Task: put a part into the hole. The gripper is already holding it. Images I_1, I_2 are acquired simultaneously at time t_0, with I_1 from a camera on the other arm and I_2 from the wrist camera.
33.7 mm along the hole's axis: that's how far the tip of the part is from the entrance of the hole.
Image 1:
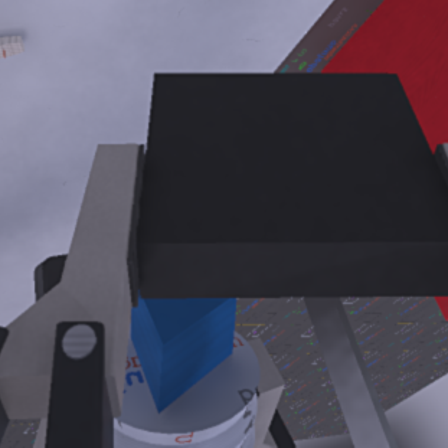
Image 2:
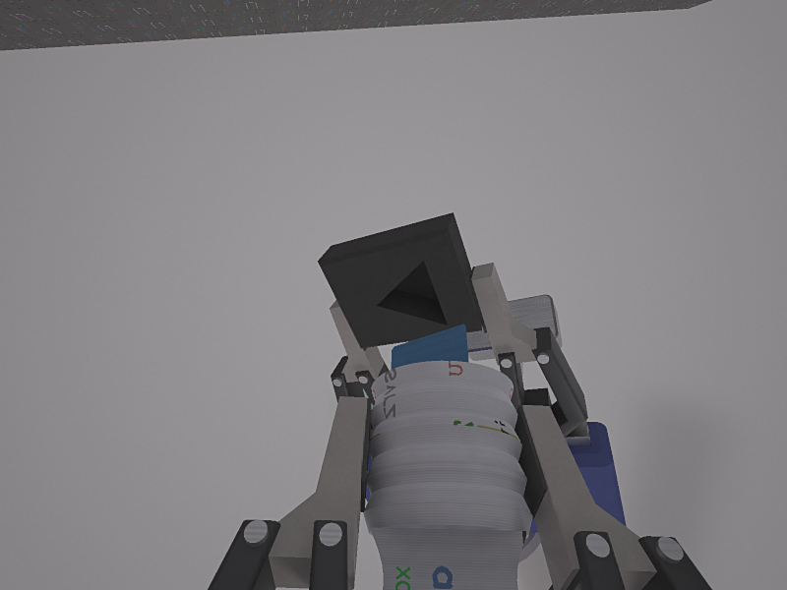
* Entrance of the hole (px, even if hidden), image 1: (249,208)
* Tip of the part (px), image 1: (177,304)
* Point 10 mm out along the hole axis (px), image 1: (247,238)
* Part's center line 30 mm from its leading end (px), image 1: (171,415)
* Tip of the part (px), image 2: (439,345)
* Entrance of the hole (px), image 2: (415,298)
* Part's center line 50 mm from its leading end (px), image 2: (446,515)
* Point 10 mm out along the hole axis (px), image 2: (410,311)
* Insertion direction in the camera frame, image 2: [0.25, -0.52, 0.81]
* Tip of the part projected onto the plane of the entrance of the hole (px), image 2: (453,292)
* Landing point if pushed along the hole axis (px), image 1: (175,211)

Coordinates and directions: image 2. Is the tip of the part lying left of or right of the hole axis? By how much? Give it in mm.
Right, 13.7 mm

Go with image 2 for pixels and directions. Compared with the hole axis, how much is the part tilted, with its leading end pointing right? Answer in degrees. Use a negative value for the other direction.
-16

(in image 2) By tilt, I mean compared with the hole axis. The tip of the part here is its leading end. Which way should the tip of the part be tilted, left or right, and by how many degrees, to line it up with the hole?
Right, 16 degrees

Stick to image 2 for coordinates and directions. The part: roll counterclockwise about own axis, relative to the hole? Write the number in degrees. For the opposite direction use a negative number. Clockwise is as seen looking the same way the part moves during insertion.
-19

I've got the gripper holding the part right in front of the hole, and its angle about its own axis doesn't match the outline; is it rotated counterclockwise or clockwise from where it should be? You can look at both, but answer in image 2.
It's rotated 19° clockwise from where it should be.

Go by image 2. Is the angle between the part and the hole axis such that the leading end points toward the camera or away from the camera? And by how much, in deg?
Toward, 19°

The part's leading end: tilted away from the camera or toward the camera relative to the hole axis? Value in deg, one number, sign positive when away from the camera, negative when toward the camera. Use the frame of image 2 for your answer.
-19

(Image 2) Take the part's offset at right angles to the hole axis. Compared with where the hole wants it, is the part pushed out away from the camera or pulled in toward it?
Pulled in
